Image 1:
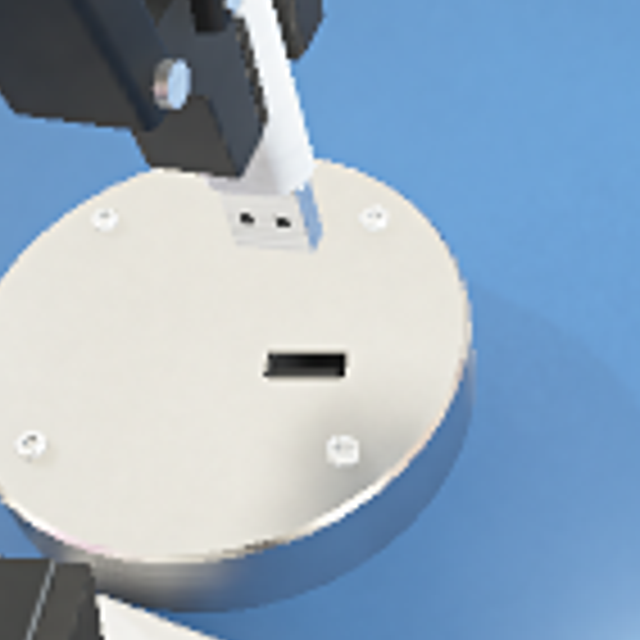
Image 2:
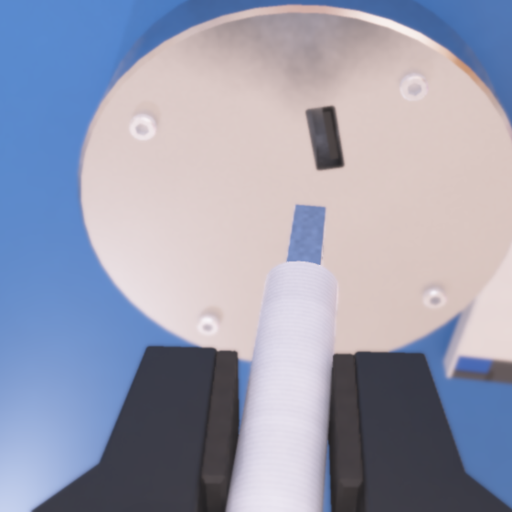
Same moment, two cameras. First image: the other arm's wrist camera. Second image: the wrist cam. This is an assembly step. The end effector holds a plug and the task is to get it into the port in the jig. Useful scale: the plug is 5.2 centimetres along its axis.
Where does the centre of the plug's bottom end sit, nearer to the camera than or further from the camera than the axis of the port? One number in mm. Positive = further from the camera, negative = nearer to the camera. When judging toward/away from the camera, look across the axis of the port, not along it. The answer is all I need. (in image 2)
0.5
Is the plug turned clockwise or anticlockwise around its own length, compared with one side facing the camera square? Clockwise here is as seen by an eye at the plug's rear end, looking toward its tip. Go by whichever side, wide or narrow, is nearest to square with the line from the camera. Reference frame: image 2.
anticlockwise
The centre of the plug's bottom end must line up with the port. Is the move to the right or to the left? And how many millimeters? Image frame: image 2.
2.9 mm right
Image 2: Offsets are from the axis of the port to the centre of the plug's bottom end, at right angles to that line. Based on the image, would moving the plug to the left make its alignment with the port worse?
Yes
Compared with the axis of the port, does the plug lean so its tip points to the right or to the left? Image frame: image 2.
right
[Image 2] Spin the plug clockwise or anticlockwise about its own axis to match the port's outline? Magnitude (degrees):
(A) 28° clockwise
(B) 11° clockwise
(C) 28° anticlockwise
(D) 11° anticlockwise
D
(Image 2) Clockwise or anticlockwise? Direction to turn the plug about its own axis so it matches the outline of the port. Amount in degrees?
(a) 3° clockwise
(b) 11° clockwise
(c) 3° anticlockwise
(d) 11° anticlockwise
d
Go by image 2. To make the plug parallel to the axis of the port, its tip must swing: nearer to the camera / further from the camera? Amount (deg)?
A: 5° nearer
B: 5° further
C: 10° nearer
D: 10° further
B
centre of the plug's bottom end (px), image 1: [280, 240]
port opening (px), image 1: [305, 364]
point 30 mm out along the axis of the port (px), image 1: [272, 233]
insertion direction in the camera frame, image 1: [0.10, 0.66, 0.75]
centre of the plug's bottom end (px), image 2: [309, 235]
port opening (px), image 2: [325, 139]
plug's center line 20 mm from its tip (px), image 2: [295, 349]
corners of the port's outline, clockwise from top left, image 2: [304, 109], [334, 105], [345, 167], [316, 171]
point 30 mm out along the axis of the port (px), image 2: [330, 253]
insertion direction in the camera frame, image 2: [0.01, -0.55, 0.84]
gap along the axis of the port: 25.4 mm
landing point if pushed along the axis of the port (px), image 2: [308, 142]
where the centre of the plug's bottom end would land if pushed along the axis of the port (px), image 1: [307, 349]
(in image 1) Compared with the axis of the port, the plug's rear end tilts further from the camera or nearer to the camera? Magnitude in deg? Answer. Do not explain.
7° further
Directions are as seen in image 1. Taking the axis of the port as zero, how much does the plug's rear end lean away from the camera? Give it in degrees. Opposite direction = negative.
7
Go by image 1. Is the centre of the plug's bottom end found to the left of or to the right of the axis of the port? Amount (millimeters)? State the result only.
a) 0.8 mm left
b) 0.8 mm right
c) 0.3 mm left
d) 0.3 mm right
b
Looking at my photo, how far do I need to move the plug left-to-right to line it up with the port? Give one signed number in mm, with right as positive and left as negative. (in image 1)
-0.8 mm
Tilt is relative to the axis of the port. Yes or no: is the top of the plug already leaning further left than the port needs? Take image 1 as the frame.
yes
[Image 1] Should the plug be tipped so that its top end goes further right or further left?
right
